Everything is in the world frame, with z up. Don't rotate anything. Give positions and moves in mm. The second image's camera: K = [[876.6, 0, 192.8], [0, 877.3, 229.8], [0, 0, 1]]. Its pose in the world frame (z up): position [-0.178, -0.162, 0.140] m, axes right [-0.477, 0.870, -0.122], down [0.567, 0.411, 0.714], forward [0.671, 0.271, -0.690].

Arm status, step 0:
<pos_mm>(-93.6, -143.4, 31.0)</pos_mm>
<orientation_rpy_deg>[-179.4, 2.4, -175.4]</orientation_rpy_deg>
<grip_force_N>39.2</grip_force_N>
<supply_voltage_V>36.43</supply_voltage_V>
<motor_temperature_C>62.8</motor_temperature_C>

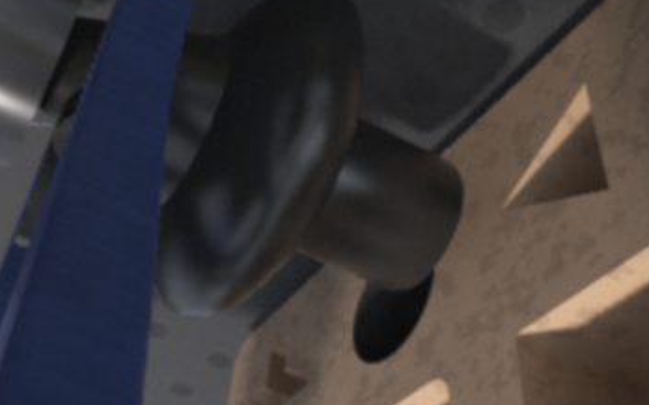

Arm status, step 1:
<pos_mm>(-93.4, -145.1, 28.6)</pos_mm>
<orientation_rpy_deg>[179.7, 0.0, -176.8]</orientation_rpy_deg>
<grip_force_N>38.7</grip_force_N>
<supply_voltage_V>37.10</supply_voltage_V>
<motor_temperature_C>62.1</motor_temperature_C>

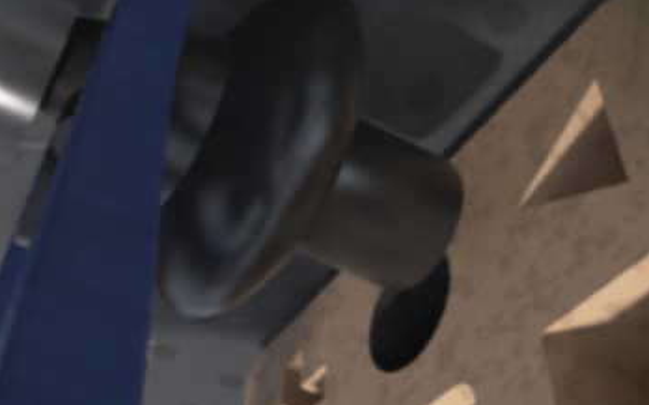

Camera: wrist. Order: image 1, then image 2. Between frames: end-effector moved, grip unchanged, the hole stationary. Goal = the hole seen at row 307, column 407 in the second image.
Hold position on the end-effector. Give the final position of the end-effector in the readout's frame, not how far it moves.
(-93.4, -145.1, 28.6)

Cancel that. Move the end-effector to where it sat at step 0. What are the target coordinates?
(-93.6, -143.4, 31.0)
